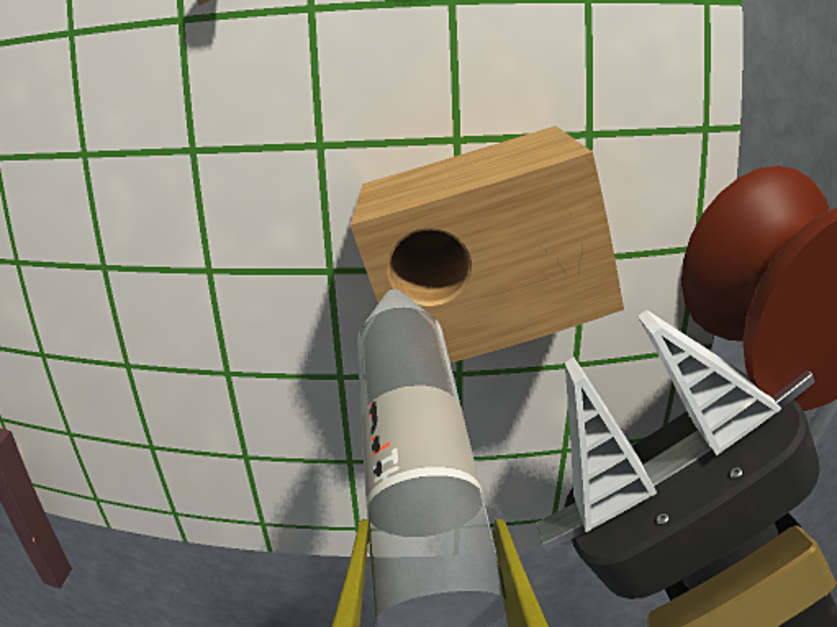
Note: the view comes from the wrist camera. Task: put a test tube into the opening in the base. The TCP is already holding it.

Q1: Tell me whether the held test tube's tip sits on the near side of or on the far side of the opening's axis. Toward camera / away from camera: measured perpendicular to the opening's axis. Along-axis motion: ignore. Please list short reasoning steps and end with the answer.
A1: Tip at [393, 297], opening at [429, 268]
Gap along the axis ≈ 10.7 mm
Pushed straight in, it lands at [394, 283]
Its miss has a component of 15.1 px to the far side
Scale that way ≈ 2.58 px/mm
Offset = 15.1 / 2.58 = 5.9 mm
So: far side
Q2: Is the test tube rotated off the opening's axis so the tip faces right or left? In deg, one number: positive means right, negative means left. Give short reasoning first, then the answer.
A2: Tip at [393, 297]
50 mm back along its center line: [409, 403]
If it were straight, that would be at [388, 381]
The difference has a component of 21.1 px right
At about 3.84 px/mm, that's 21.1 / 3.84 = 5.5 mm
Its rear end leans asin(5.5 / 50) = 6° that way, so its tip points left
So: -6
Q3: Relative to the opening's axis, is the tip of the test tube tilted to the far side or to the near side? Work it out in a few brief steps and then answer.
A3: If it were straight, the test tube would be seen about 27° from end-on
It's seen about 36° from end-on
Its rear end leans 36 - 27 = 9° to the far side, so its tip points to the near side
So: near side
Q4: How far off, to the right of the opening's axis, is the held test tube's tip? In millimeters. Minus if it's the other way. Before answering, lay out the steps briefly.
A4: Tip at [393, 297], opening at [429, 268]
Gap along the axis ≈ 10.7 mm
Pushed straight in, it lands at [394, 283]
Its miss has a component of 34.6 px left
Scale that way ≈ 2.86 px/mm
Offset = 34.6 / 2.86 = 12.1 mm
So: -12.1
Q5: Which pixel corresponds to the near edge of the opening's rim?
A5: [429, 231]
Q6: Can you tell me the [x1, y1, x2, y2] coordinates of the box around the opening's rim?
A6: [389, 231, 468, 303]
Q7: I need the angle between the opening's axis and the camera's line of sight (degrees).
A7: 24
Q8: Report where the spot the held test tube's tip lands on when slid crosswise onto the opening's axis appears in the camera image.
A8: [430, 281]
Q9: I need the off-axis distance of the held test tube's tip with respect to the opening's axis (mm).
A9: 13.4
